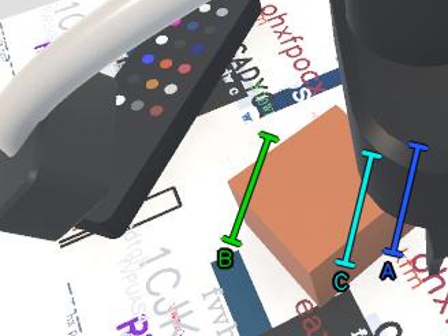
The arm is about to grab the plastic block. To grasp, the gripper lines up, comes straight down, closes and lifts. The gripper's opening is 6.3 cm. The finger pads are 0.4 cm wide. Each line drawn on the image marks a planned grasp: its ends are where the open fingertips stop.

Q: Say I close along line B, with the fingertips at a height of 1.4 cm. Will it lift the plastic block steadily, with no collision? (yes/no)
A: no
